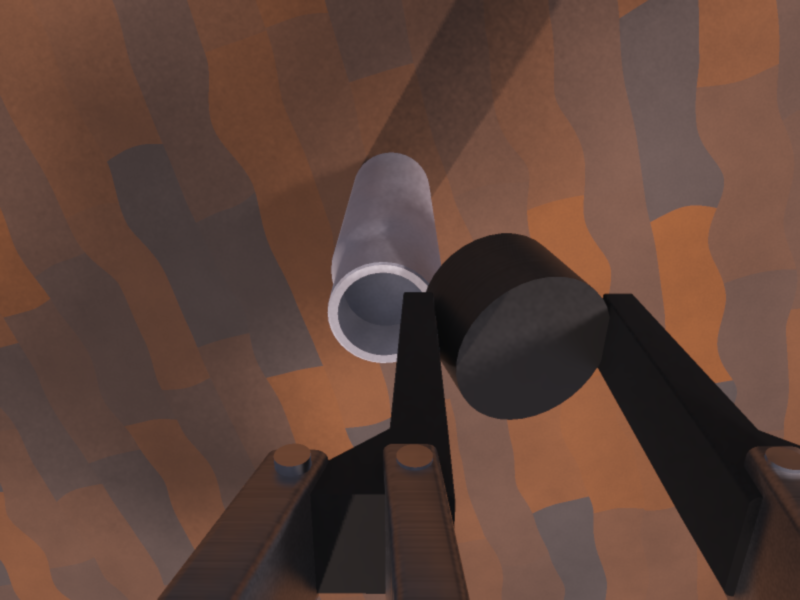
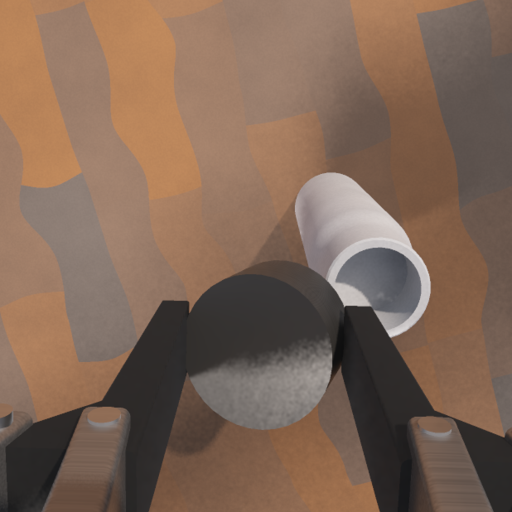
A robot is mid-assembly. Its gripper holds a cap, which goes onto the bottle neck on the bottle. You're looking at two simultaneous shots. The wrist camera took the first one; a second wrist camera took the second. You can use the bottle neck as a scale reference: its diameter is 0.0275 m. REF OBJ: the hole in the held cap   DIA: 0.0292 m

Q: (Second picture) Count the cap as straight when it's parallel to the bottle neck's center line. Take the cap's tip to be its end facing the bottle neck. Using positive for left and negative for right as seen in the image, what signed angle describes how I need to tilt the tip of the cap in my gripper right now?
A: 15°
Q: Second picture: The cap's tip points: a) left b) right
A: b
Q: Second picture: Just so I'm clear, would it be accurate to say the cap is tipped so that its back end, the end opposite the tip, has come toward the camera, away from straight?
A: Yes
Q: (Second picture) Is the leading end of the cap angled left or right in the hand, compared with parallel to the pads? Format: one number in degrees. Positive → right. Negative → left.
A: 17
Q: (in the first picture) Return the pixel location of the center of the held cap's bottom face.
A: (491, 301)
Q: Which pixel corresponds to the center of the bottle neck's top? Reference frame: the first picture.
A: (383, 315)
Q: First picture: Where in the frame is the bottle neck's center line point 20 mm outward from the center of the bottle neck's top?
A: (381, 355)
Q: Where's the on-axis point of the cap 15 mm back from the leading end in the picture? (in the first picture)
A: (521, 335)
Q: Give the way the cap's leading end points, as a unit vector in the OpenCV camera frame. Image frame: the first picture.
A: [-0.29, -0.48, 0.83]
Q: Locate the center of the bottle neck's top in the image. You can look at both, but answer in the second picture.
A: (377, 289)
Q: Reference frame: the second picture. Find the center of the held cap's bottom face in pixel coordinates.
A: (281, 328)
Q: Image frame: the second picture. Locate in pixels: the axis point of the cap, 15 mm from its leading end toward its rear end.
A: (263, 344)
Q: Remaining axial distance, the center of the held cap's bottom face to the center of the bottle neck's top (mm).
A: 8.8 mm
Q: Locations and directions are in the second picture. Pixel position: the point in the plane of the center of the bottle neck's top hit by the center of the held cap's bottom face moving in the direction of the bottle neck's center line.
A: (280, 316)
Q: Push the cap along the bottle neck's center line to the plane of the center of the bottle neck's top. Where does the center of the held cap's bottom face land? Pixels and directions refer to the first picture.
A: (486, 286)
